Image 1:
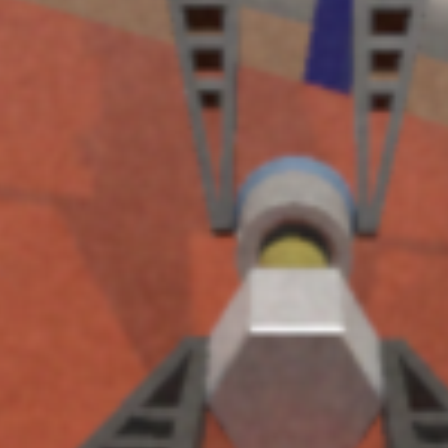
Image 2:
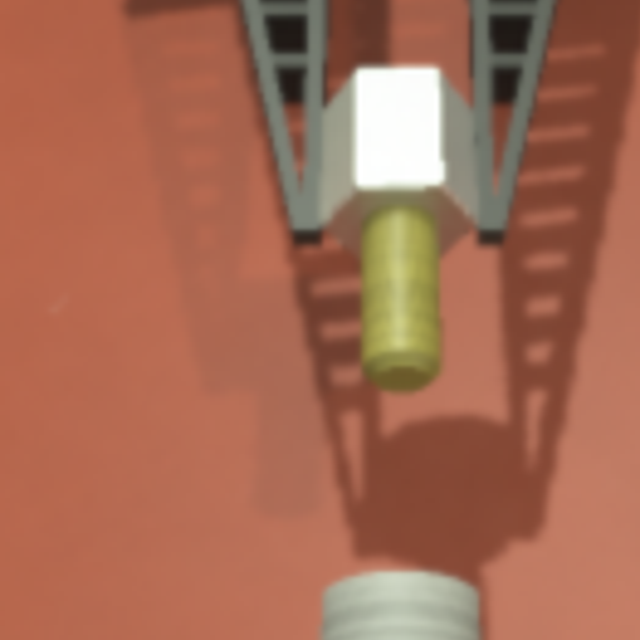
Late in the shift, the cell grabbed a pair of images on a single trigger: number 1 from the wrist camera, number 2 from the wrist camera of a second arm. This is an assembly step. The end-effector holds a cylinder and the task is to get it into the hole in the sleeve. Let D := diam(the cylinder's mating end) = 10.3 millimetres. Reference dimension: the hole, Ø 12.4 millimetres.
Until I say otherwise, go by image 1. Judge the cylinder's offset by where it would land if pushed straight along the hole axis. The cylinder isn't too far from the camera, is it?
No, it isn't.
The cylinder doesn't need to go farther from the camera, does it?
Yes, it does.
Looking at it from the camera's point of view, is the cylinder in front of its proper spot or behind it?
front
